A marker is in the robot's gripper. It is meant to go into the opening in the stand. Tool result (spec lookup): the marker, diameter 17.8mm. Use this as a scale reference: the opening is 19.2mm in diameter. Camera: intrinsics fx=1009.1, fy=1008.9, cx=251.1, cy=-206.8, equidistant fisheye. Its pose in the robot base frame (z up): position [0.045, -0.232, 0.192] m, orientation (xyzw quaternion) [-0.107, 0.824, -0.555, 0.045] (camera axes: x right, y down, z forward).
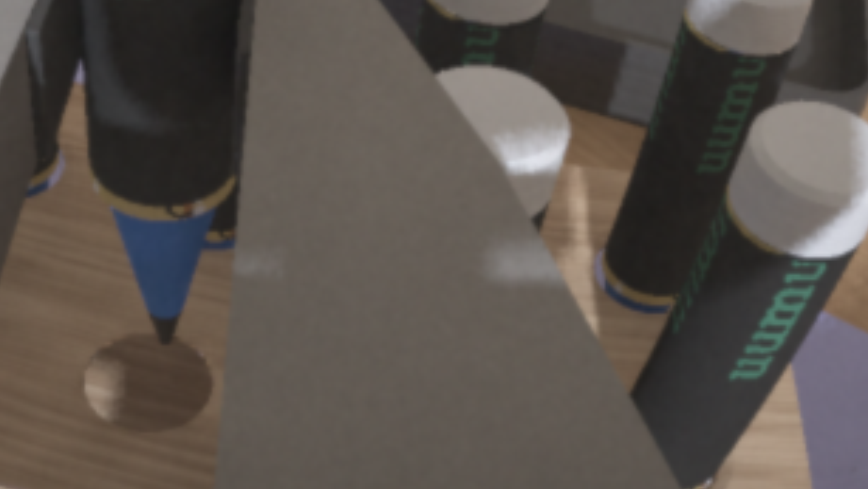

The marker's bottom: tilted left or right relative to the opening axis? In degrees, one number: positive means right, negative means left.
0

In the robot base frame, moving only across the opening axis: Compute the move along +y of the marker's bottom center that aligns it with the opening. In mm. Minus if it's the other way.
1.7

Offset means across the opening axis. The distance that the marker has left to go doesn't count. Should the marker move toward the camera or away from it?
toward

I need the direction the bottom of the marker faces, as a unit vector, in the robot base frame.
[0.00, 0.00, -1.00]

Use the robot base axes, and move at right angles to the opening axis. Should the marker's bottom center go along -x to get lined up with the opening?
no

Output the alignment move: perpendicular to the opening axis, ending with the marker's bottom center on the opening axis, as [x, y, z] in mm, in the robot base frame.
[2.3, 1.7, 0.0]

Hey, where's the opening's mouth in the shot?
(148, 377)

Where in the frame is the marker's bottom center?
(165, 340)

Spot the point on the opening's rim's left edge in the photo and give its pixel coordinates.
(83, 377)

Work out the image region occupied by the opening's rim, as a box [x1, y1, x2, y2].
[83, 328, 212, 429]

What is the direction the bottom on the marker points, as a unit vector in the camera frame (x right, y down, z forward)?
[-0.04, 0.92, 0.38]

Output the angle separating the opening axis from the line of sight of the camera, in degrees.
34 degrees

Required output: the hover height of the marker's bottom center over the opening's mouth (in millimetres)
8.5 mm

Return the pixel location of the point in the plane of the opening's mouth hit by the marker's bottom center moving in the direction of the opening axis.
(166, 372)
